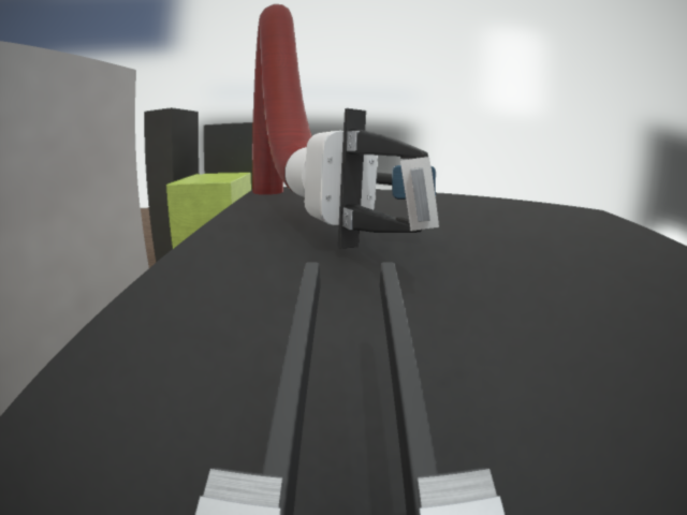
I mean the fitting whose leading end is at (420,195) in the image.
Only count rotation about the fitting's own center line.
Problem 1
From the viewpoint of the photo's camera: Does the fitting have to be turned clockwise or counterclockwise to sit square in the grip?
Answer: clockwise
